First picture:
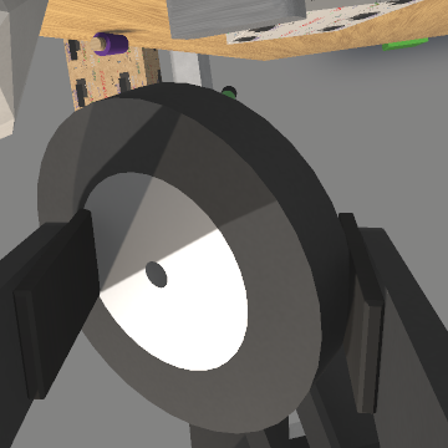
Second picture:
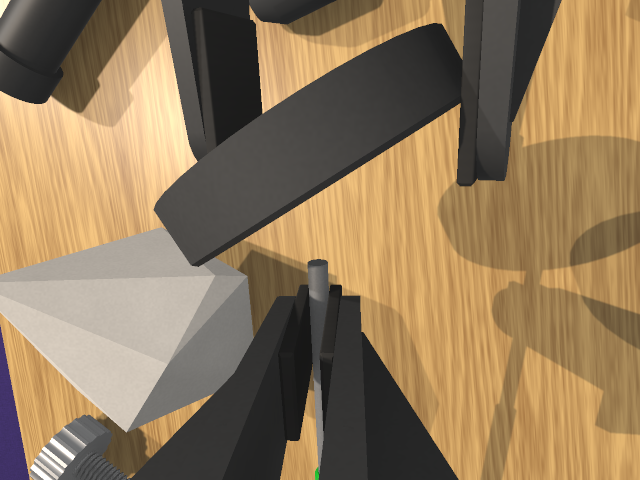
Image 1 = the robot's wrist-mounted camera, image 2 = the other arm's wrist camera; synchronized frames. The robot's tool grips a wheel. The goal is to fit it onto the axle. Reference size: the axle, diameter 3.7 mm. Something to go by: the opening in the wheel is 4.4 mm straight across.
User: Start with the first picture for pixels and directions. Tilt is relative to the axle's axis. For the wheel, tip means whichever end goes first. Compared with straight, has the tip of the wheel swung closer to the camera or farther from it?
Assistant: closer
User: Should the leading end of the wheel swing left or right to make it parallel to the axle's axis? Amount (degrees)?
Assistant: left, 28.3 degrees
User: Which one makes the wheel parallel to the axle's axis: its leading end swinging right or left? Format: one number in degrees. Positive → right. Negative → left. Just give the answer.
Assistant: -28.3
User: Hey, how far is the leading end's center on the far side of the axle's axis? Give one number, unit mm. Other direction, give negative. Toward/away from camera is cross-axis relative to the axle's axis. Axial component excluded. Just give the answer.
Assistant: -1.2
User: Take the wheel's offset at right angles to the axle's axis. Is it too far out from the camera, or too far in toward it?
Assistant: Too far in toward the camera, 1.2 mm.
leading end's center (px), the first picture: (199, 243)
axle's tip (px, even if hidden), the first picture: (191, 210)
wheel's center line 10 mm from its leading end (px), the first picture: (159, 272)
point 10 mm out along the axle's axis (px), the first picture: (183, 232)
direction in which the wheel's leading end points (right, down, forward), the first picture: [0.58, -0.32, 0.75]
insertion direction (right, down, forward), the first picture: [0.08, -0.30, 0.95]
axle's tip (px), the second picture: (317, 262)
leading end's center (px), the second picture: (331, 182)
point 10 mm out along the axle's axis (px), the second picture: (315, 209)
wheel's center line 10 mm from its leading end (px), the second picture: (300, 131)
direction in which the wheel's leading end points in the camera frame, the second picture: [0.53, 0.84, 0.12]
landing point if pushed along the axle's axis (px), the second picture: (334, 263)
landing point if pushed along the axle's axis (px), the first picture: (208, 208)
